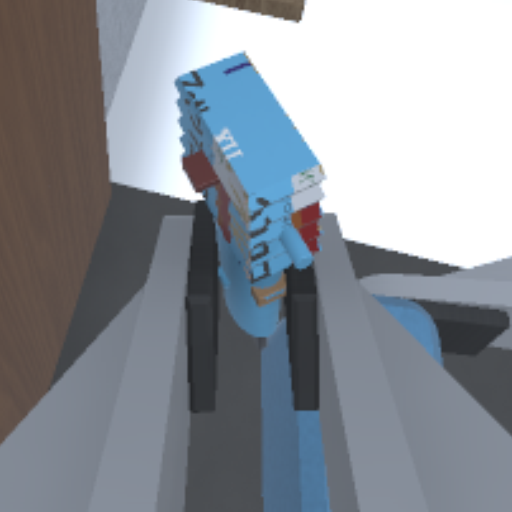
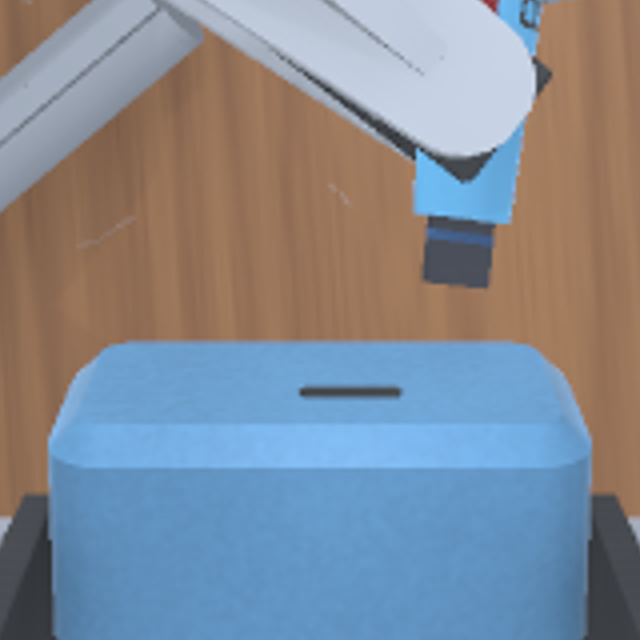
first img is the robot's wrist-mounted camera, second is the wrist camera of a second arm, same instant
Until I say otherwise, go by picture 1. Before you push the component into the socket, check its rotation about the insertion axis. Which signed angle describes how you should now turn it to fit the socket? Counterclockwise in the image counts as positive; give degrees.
-26°

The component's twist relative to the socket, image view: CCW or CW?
CCW

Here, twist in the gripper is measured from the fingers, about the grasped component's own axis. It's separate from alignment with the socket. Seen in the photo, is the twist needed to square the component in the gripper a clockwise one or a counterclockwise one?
It's a clockwise twist.

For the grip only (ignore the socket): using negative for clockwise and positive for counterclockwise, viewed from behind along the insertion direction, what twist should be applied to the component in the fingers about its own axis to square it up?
-26°

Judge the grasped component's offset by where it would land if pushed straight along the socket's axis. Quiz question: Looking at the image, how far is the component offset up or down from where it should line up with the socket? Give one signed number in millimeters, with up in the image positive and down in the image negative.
+9.3 mm

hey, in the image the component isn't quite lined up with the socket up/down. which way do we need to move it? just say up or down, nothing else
down

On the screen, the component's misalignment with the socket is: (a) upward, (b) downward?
(a) upward

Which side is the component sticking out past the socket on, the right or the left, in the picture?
left

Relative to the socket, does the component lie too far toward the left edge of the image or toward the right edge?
It lies too far toward the left edge.

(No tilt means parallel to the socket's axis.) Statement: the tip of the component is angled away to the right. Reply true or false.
true

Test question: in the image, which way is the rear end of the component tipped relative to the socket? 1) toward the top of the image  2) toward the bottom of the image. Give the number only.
1
